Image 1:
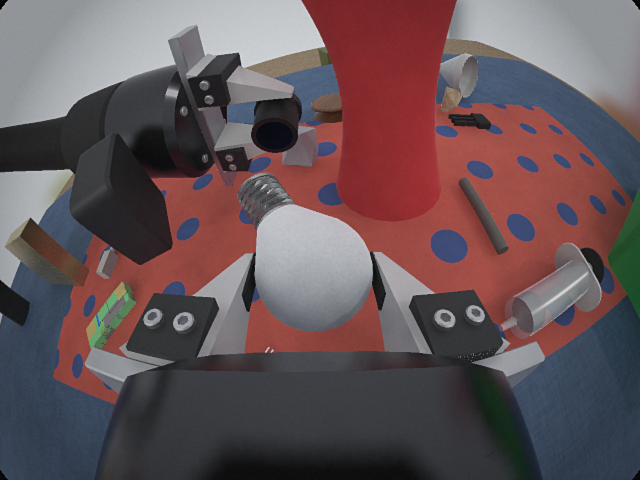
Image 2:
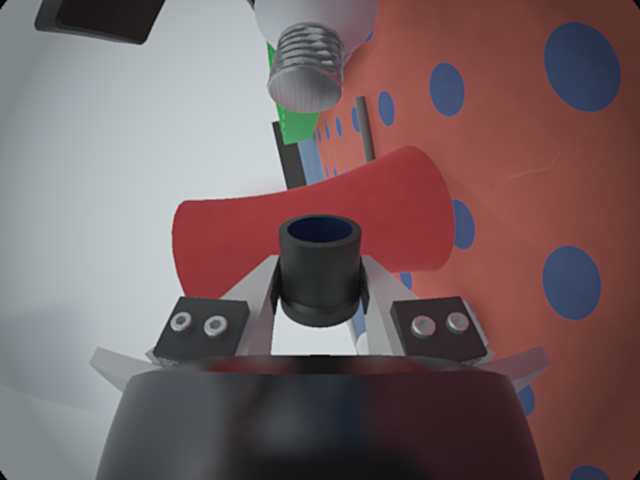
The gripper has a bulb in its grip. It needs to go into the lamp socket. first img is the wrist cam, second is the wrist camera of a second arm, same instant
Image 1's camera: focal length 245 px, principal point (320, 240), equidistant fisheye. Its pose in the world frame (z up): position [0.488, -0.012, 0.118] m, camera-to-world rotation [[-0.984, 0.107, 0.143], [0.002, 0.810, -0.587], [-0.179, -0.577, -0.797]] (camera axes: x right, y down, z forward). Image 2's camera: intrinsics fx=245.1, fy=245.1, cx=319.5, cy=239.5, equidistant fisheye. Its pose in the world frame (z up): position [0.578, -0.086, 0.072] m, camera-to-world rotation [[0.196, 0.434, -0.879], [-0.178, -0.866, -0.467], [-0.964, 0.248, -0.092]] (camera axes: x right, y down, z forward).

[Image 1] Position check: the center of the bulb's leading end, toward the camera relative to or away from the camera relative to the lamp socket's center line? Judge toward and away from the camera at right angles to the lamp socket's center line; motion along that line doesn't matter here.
Toward

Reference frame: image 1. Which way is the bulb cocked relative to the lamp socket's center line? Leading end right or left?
Left

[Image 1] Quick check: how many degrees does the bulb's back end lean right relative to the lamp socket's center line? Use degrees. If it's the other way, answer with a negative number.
+32
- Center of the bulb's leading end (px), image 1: (256, 188)
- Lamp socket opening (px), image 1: (274, 136)
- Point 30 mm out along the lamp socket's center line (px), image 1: (268, 185)
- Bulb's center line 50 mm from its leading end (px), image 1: (334, 302)
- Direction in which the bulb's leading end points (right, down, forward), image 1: [-0.56, -0.77, 0.29]
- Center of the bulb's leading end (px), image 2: (304, 93)
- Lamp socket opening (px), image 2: (319, 228)
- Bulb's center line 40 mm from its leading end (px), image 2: (316, 6)
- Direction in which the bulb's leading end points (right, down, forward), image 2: [-0.06, 0.99, -0.11]
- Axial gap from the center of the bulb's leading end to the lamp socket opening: 33.8 mm
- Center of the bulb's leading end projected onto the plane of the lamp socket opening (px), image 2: (306, 233)
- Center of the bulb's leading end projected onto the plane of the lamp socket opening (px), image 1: (265, 131)
